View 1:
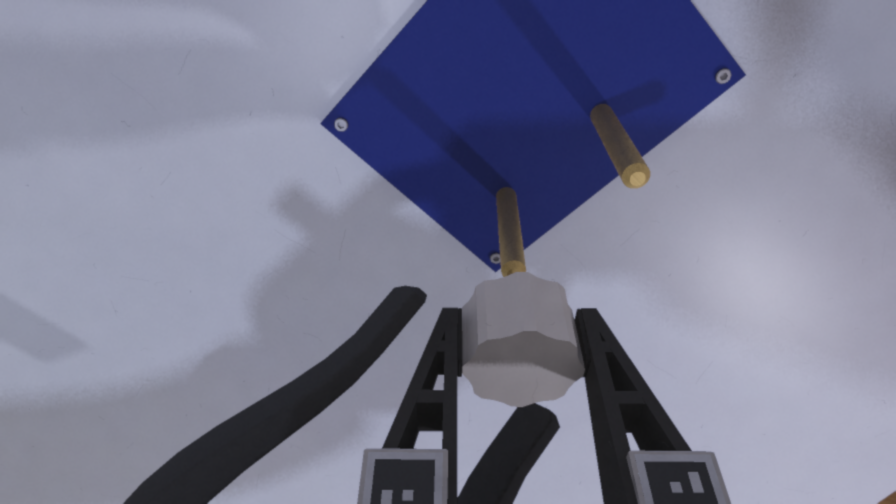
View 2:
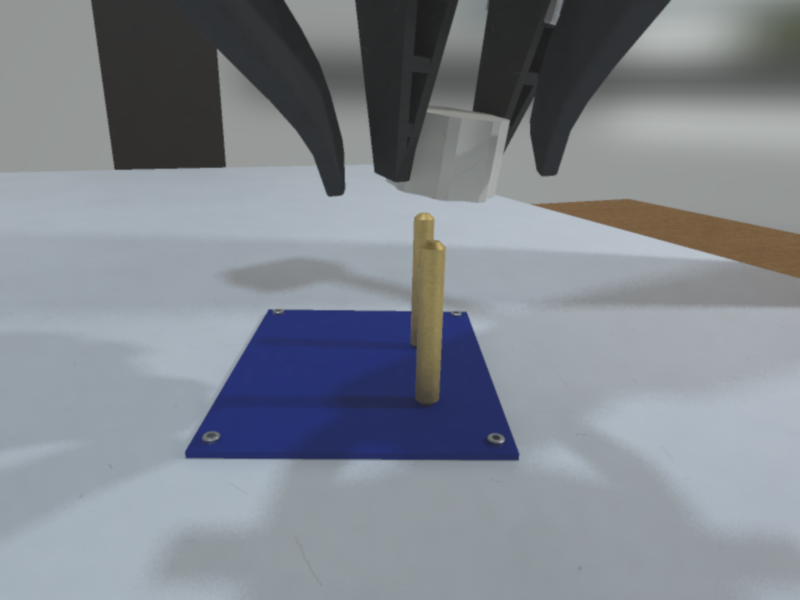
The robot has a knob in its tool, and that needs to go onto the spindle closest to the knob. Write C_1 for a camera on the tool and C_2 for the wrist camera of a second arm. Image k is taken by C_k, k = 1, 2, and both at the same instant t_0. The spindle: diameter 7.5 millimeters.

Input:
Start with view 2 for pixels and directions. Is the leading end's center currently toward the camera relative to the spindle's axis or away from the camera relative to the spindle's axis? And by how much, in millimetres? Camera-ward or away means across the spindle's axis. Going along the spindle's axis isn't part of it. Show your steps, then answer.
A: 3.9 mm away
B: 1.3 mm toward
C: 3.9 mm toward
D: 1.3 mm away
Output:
View 2: leading end at (439, 188), spindle at (433, 241)
View 1: leading end at (516, 311), spindle at (514, 274)
Let g be the gap along the axis, d the offset away from view 2's camera, and s the offset to the right in view 2
s ≈ 1.3 mm
In view 2 it looks 14.5 mm out along the axis: 0.97 g + 0.22 d = 14.5
In view 1 it looks -0.4 mm across the axis (right is positive): 0.84 d + 0.54 s = -0.4
Solving: g = 15.2 mm, d = -1.3 mm
Answer: B
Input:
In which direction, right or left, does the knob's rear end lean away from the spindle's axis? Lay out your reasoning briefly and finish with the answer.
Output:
Leading end at (439, 188)
20 mm back along its center line: (452, 113)
If it were straight, that would be at (442, 112)
The difference has a component of 9.0 px right
At about 3.8 px/mm, that's 9.0 / 3.8 = 2.4 mm
Its rear end leans asin(2.4 / 20) = 7° that way, so its leading end points left
Answer: right
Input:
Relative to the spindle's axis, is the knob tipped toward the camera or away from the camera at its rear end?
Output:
toward
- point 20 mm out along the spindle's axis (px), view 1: (518, 317)
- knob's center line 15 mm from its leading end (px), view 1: (521, 354)
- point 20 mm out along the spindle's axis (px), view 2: (435, 170)
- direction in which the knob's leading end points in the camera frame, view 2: [-0.13, 0.91, 0.39]
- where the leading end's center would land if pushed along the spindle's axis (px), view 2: (437, 242)
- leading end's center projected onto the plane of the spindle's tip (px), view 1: (513, 279)
